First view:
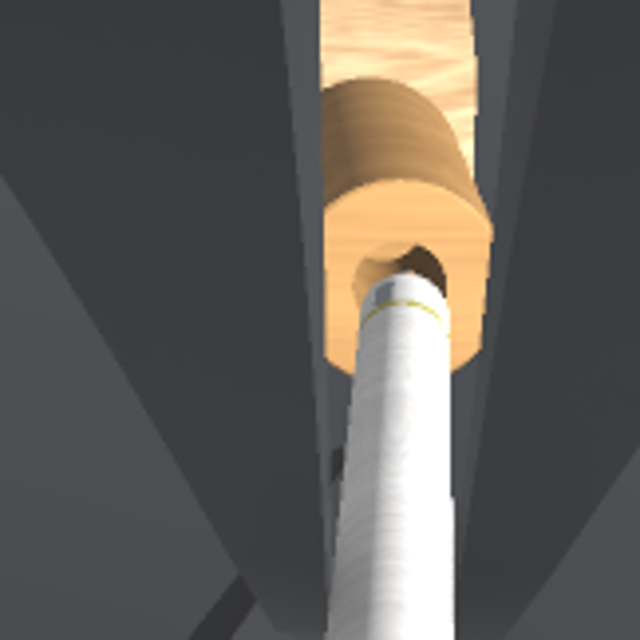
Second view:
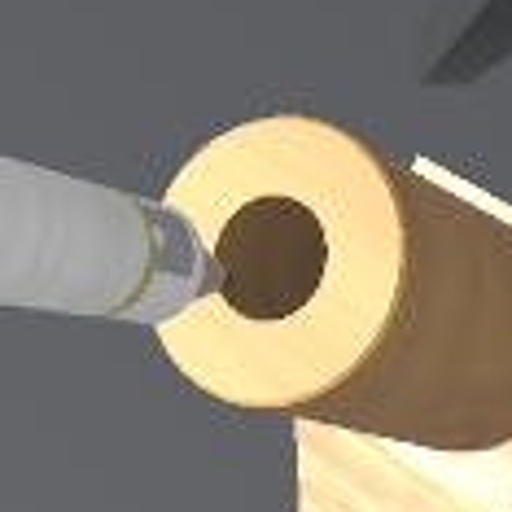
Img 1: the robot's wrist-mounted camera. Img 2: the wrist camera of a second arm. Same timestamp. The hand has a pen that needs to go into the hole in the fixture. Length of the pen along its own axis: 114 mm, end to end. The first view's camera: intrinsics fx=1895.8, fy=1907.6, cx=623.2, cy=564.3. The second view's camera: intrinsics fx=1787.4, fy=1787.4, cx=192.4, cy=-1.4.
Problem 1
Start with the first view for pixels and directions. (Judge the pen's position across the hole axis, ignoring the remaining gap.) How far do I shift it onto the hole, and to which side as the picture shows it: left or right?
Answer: 1.1 mm to the left
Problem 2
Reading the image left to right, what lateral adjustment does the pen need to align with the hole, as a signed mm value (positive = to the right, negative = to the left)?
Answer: -1.1 mm
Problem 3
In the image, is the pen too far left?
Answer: No
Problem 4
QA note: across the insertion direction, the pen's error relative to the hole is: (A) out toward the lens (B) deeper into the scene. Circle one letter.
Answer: A
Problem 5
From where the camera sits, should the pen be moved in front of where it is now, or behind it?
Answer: behind
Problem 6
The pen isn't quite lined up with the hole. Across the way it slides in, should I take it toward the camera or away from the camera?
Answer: away
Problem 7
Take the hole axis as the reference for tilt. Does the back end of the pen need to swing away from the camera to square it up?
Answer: Yes
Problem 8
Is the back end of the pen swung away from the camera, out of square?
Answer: No
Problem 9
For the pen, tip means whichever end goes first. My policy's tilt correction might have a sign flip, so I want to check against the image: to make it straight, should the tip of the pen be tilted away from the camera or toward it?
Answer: The tip should be tilted toward the camera.
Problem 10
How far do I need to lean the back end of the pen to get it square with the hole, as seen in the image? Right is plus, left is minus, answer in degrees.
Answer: 6°
